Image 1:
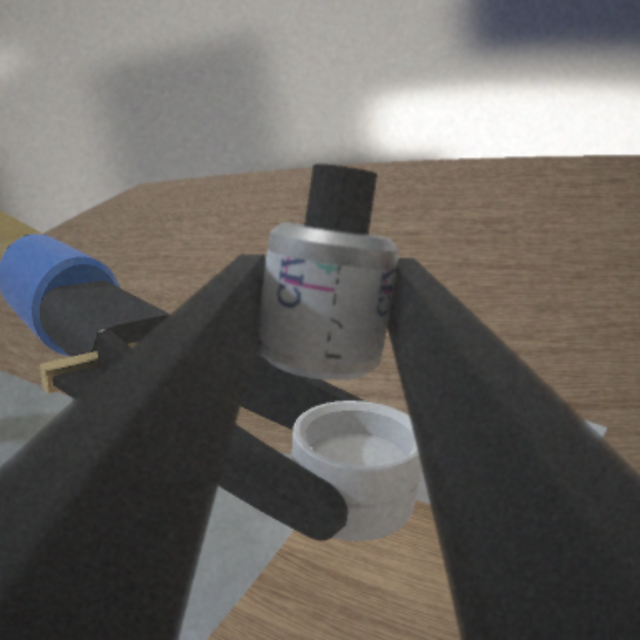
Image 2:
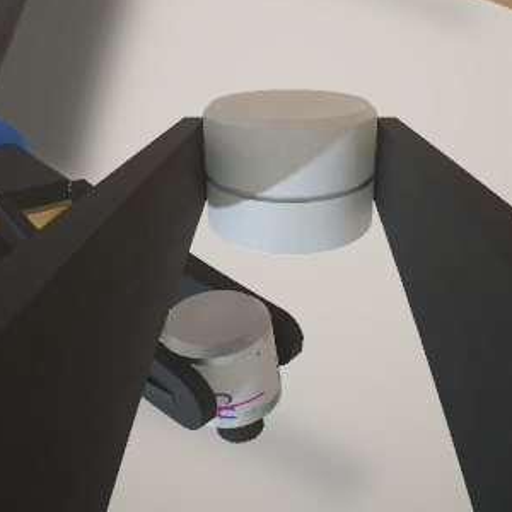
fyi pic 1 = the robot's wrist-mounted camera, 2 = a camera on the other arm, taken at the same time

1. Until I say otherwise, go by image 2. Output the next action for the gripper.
Tilt the held workpiece's tail end 6.1 deg to the left, pivoting on its leading end. Shift the held workpiece 17 mm to the right. Then slide it straight in.

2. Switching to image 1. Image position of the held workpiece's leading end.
(317, 360)

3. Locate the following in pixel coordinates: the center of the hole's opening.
(360, 430)

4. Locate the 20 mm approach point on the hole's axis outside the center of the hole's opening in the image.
(369, 357)

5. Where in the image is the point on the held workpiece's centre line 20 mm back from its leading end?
(331, 263)

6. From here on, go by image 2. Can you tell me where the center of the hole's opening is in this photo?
(290, 217)

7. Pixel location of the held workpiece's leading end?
(212, 315)

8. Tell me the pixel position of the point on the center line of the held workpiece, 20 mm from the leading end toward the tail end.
(227, 378)

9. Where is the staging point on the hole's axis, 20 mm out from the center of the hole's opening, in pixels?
(290, 298)

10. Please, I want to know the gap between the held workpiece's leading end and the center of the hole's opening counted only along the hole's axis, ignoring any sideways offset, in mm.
24

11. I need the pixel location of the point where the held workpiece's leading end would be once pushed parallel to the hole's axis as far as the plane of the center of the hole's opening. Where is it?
(205, 220)

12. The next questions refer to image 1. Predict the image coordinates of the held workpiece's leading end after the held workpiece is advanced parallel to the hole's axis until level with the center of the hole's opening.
(310, 456)

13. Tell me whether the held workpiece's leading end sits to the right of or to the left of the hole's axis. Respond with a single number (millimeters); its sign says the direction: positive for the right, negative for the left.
-11

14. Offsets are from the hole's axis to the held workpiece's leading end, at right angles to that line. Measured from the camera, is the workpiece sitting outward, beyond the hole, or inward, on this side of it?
Inward

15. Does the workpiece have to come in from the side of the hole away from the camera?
No
